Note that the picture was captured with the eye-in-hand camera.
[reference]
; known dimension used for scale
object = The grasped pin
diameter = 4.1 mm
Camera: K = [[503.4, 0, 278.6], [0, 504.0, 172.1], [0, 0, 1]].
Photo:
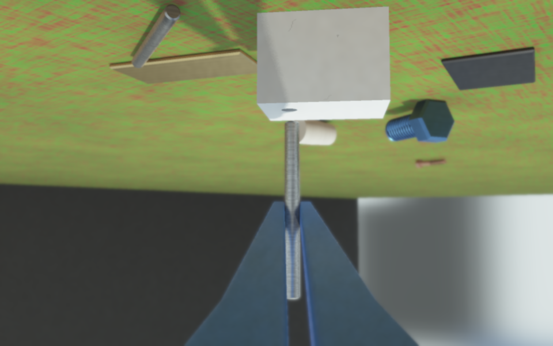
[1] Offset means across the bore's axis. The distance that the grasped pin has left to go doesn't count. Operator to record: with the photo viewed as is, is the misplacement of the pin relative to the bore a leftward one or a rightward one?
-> Rightward
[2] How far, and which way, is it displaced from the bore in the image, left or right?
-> 1 mm right
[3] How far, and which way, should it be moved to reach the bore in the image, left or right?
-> 1 mm left
